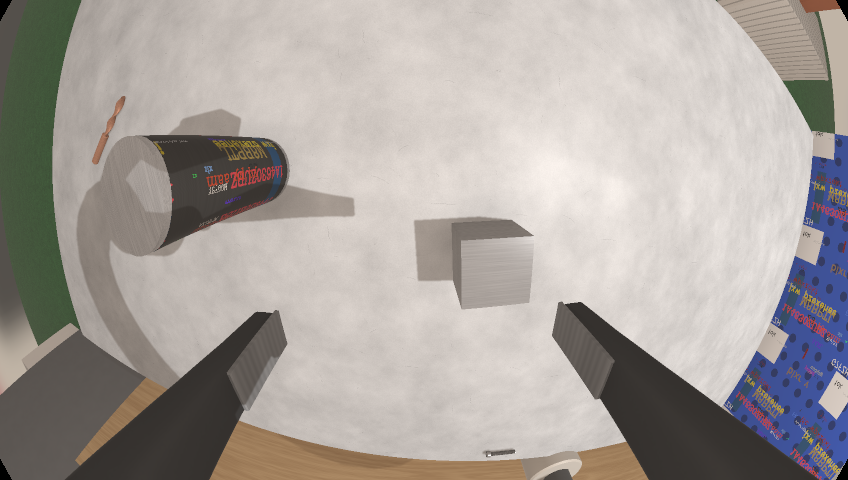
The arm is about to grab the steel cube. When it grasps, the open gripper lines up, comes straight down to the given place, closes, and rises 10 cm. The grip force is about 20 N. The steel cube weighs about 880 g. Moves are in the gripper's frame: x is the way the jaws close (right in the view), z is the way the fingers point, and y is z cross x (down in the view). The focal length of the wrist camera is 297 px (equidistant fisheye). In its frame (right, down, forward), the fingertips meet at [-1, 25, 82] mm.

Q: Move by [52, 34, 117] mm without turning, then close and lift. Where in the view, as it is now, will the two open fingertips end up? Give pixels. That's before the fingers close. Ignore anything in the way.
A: [433, 276] and [545, 270]

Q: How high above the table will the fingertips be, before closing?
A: 32 mm

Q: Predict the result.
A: It's held firmly, and lifts cleanly.

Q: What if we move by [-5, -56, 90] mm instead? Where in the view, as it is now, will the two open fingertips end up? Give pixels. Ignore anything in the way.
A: [328, 144] and [480, 140]

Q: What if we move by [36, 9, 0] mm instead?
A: [402, 354] and [633, 327]
